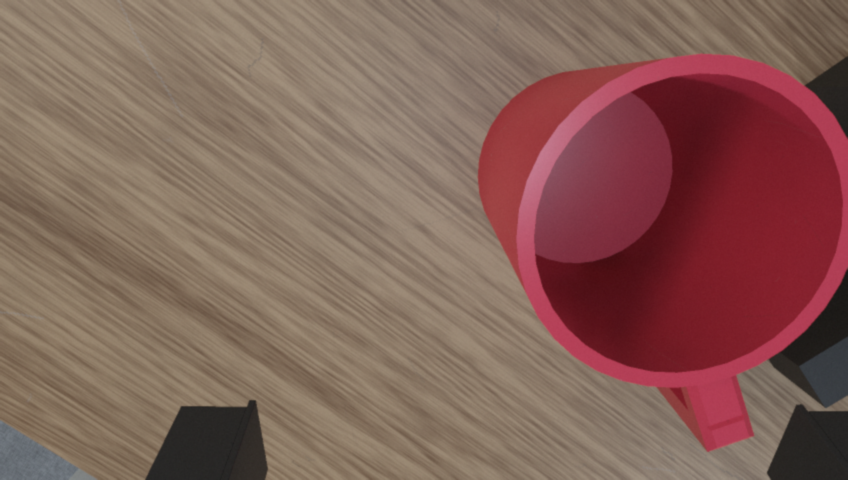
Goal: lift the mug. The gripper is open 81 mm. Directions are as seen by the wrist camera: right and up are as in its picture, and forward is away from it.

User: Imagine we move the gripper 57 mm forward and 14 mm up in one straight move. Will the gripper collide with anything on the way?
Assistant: Yes

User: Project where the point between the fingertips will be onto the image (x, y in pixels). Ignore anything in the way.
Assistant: (484, 304)

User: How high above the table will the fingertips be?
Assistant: 61 mm

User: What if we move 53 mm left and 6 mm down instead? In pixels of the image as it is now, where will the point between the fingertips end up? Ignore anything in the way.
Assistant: (184, 476)

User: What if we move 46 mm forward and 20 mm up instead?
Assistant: (488, 286)

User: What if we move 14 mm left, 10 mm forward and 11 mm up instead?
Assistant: (434, 357)

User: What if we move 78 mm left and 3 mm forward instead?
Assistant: (37, 430)

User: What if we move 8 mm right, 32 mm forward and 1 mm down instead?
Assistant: (534, 390)

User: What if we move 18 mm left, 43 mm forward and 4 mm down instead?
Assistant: (412, 392)
